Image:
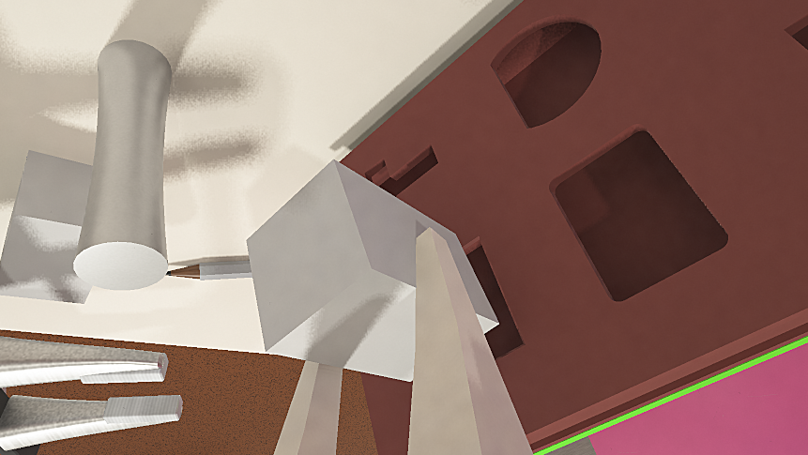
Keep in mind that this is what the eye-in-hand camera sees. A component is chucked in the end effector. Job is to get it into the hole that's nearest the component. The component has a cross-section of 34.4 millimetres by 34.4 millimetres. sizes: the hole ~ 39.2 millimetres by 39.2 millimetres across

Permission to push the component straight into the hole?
No. Turn the component 4° clockwise, as seen from its tail end. Then slide it straight in.
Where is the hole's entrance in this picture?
(450, 316)
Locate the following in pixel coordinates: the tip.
(433, 306)
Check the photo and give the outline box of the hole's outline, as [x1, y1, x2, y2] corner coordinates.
[393, 238, 522, 397]
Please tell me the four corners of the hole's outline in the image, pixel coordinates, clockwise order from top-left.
(393, 295), (478, 238), (522, 343), (422, 397)
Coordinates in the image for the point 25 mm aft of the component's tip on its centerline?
(382, 285)
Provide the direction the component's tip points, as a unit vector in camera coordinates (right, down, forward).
[0.61, 0.32, 0.73]
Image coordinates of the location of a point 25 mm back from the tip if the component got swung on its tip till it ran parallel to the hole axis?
(380, 286)
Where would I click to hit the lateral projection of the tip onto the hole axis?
(430, 309)
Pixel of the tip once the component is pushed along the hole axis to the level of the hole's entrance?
(453, 313)
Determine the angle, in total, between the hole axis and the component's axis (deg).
2
